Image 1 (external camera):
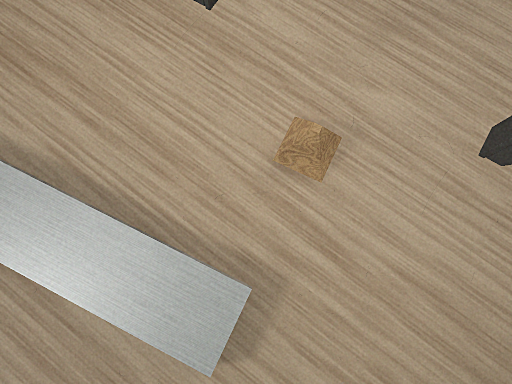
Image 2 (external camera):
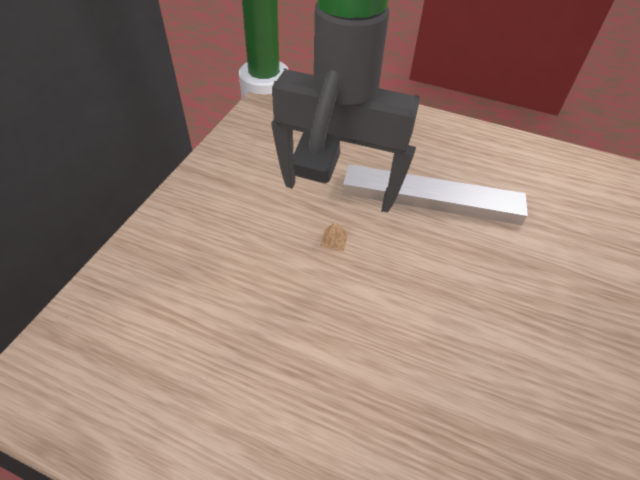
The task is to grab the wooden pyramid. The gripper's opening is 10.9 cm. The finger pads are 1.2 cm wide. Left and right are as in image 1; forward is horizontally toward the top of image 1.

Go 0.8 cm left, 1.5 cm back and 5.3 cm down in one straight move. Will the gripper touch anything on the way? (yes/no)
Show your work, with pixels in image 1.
Path of the gripper's tip: (344, 66) to (303, 154)
Height above the table: 8.0 cm to 2.8 cm
Nothing is in the way.
Answer: no
